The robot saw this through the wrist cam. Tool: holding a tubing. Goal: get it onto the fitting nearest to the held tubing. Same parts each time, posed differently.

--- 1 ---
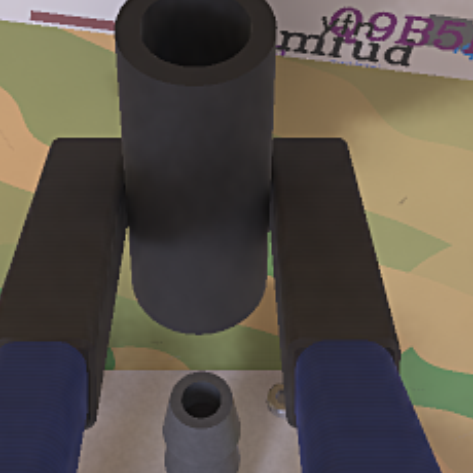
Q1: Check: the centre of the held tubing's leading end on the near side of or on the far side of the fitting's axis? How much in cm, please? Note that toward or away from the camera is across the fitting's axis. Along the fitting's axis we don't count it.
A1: 0.00 cm
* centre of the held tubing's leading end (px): (199, 277)

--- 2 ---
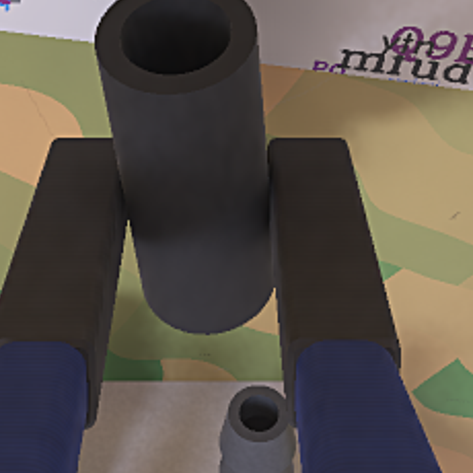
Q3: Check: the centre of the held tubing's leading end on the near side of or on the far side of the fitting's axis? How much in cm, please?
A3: far side, 0.04 cm
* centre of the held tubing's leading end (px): (209, 276)

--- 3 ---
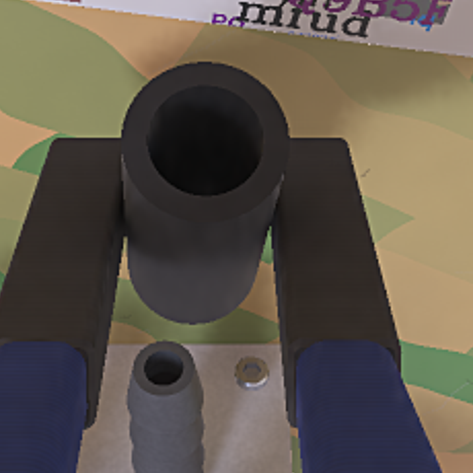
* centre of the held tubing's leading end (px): (192, 258)

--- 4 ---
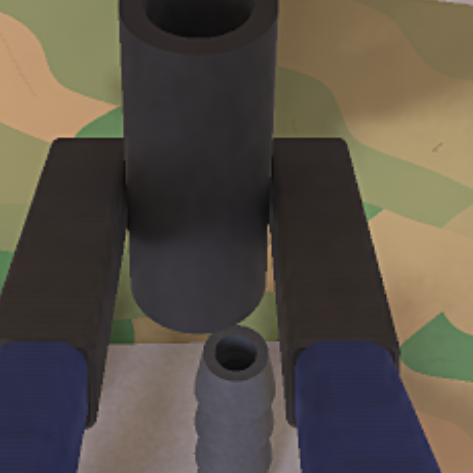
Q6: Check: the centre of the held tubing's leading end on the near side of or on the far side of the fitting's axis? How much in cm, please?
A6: near side, 0.13 cm
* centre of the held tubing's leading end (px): (198, 279)

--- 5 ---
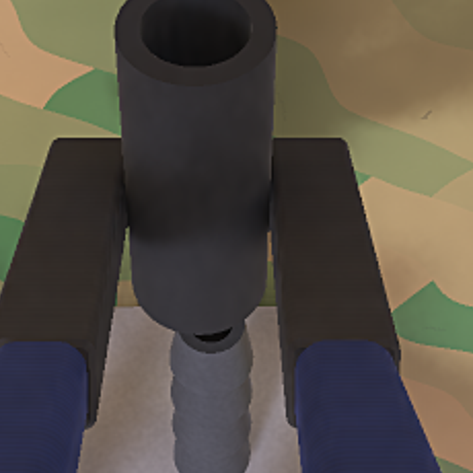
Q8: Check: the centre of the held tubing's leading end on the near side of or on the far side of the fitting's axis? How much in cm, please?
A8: far side, 0.07 cm
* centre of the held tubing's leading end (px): (199, 277)

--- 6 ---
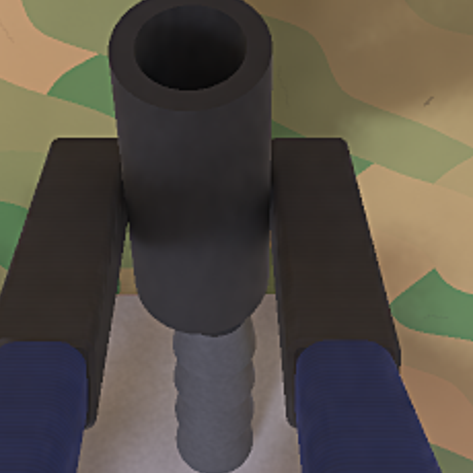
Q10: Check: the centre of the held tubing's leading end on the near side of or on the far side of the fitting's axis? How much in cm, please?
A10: near side, 0.02 cm
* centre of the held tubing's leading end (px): (202, 274)

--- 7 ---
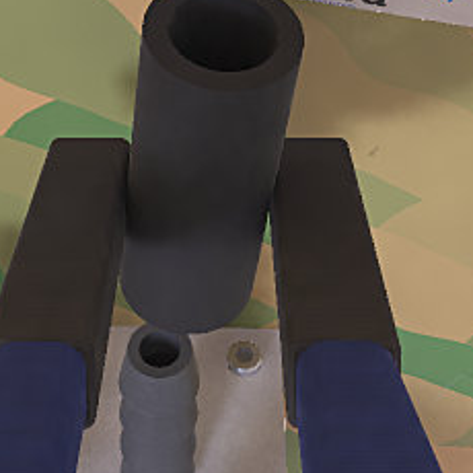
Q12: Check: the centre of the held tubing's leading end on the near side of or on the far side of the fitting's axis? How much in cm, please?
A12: near side, 0.06 cm
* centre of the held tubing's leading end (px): (186, 276)

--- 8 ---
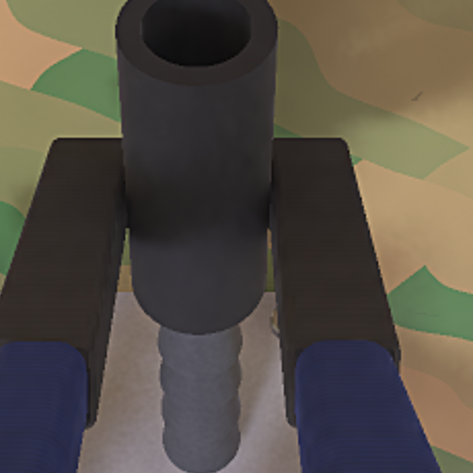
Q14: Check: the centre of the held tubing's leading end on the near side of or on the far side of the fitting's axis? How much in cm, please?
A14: far side, 0.01 cm
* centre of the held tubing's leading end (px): (199, 277)
